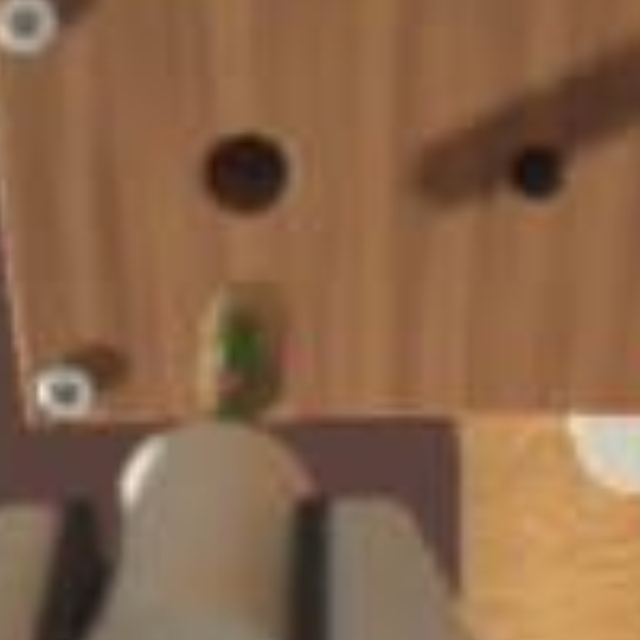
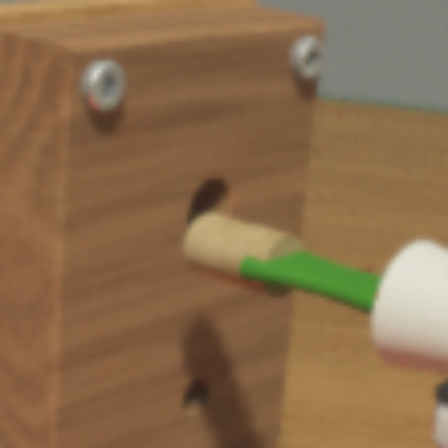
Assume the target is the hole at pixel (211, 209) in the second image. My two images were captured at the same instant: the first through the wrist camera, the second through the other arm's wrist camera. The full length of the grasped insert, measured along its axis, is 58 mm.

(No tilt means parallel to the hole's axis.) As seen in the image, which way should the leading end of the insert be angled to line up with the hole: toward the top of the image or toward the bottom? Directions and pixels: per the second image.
top
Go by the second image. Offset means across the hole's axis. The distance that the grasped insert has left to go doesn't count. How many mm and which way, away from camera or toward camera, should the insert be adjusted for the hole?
10.6 mm away from the camera.
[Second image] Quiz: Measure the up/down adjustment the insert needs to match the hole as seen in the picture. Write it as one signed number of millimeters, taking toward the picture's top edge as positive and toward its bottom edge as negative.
+4.8 mm
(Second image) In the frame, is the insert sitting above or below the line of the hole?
Below
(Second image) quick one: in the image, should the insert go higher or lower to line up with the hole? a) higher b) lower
a
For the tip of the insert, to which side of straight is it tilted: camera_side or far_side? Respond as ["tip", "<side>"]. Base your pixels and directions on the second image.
["tip", "far_side"]
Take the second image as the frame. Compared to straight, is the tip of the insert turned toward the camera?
No
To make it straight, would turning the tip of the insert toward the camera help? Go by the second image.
Yes
